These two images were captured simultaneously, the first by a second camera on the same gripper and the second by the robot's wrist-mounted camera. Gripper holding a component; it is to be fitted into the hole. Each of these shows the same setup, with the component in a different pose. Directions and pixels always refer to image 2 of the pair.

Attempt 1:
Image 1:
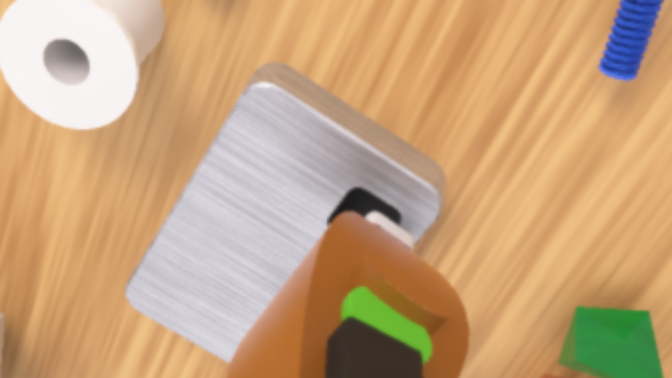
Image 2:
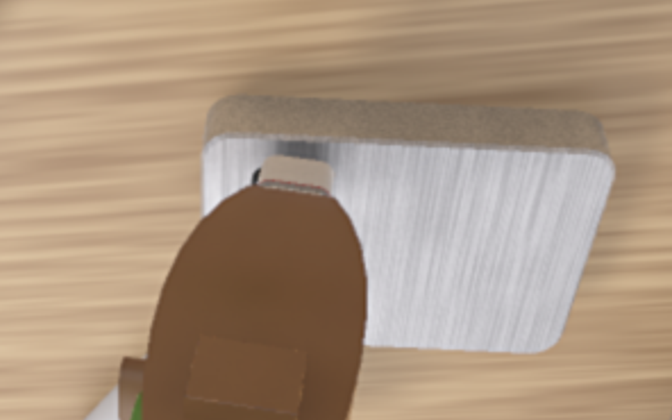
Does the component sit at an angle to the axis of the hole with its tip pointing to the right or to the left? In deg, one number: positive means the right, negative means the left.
6.8
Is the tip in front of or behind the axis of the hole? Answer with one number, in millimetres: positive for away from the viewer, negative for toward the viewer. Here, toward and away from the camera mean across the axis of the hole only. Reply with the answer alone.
-5.4
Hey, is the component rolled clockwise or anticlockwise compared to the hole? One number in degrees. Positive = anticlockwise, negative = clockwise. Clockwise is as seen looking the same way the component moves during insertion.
-1.6
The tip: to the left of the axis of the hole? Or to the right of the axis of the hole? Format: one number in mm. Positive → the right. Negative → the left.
1.3
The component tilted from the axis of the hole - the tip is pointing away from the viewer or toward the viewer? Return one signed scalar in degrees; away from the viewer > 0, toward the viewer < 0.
-4.1
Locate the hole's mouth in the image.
(289, 198)
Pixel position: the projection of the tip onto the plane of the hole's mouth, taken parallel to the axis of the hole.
(297, 174)

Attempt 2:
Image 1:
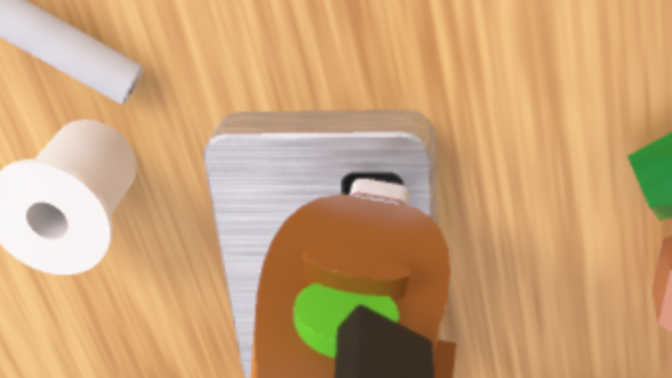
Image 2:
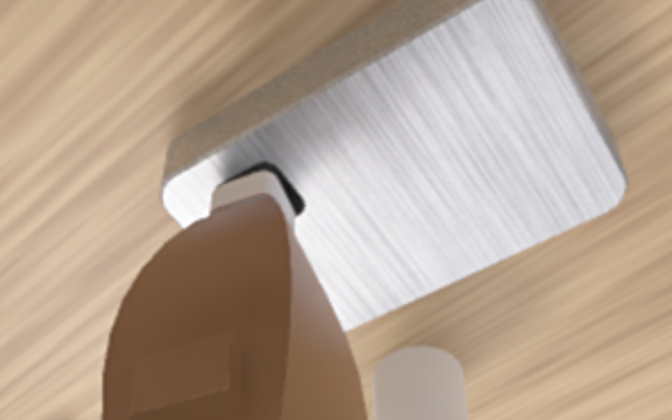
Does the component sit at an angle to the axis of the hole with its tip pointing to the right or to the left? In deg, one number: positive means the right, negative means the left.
0.0
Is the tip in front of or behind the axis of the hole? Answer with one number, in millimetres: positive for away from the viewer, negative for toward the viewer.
-1.1
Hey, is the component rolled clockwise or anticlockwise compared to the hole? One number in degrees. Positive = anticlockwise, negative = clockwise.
-11.1
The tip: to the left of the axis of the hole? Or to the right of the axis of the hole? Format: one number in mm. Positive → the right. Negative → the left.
-1.1
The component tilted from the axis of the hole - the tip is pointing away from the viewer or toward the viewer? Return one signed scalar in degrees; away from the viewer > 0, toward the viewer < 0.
-0.3
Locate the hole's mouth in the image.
(259, 200)
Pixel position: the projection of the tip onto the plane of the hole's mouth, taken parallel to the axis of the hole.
(253, 194)

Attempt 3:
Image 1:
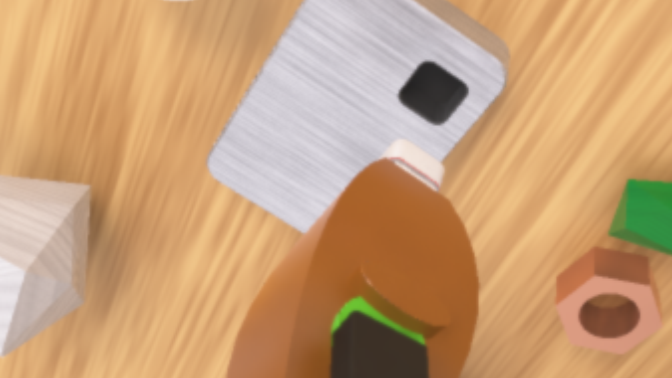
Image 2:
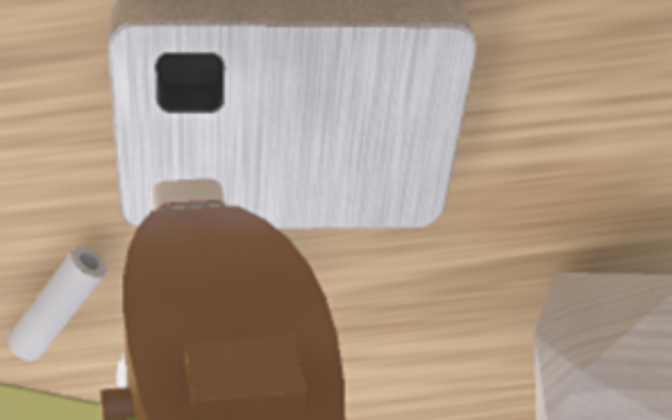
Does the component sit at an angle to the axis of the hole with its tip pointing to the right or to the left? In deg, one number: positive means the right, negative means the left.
-7.1
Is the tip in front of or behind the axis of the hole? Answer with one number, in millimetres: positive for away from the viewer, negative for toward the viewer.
1.8
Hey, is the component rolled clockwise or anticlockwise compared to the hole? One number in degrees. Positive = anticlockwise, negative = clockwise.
-1.2
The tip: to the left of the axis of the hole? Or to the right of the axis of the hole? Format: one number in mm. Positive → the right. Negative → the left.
-1.1
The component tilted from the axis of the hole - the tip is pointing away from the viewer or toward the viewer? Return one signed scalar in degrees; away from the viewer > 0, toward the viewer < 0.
-0.2
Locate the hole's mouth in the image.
(190, 83)
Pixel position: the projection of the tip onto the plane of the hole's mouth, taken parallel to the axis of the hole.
(185, 91)

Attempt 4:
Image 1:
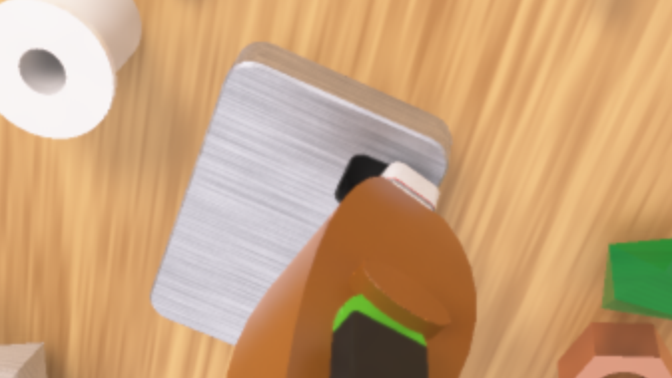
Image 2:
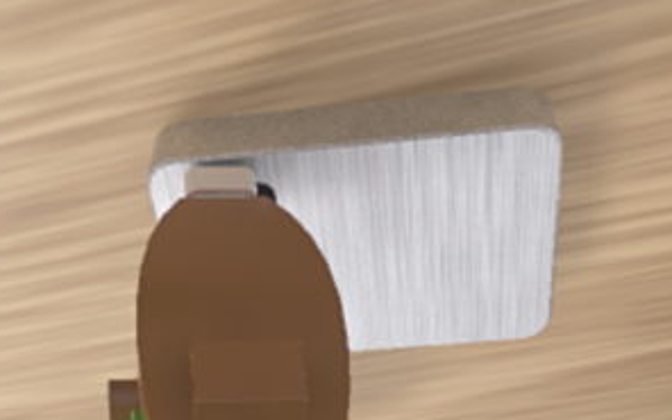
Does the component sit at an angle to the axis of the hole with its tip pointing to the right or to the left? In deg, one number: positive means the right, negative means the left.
-7.3
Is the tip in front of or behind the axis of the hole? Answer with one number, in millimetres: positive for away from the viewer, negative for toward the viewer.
-5.6
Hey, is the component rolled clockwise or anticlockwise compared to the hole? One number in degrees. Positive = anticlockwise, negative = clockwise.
-11.4
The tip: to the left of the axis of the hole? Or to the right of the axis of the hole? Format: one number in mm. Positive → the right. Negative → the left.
-4.5
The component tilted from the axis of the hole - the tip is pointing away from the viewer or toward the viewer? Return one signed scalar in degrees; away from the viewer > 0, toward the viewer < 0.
-2.4
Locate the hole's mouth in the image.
(240, 215)
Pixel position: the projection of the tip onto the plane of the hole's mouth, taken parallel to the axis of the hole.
(218, 188)
